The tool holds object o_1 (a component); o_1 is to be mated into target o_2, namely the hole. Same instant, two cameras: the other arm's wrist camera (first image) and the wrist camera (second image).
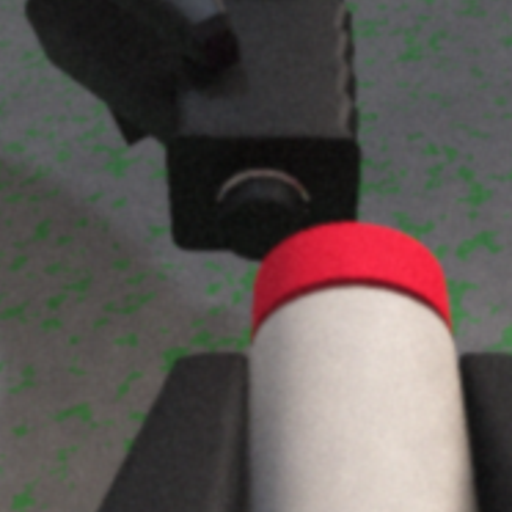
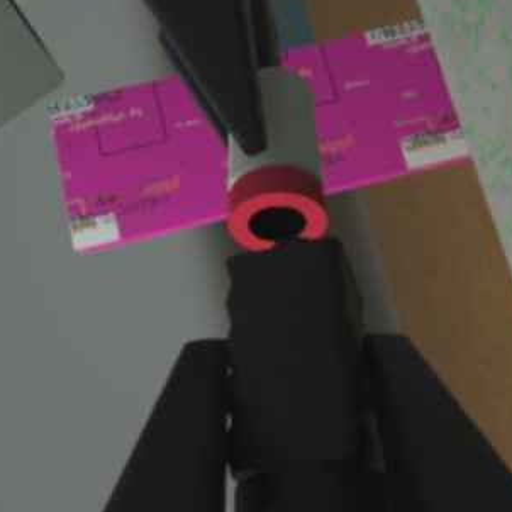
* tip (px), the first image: (262, 231)
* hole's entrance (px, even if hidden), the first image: (349, 293)
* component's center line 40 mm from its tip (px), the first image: (270, 39)
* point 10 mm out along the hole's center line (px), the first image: (346, 225)
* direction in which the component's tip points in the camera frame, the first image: [0.00, 0.60, -0.80]
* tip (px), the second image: (296, 254)
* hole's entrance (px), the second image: (277, 224)
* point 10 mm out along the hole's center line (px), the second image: (279, 266)
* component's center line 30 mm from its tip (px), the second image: (308, 427)
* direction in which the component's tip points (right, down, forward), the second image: [-0.02, -0.76, 0.65]
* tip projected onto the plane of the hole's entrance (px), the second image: (291, 189)
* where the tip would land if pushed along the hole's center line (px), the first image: (257, 328)
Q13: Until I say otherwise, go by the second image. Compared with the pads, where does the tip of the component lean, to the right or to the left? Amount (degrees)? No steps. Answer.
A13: 0 degrees
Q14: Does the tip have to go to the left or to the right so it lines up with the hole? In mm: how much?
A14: left, 3.1 mm
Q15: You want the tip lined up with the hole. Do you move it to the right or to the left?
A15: left
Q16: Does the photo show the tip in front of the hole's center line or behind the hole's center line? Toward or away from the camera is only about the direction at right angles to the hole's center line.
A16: in front
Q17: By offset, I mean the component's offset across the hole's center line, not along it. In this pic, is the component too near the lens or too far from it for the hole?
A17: Too near
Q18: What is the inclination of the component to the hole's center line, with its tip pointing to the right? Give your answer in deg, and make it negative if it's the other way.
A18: 0
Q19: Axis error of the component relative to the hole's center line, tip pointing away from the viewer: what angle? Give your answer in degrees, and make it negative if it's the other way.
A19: 0
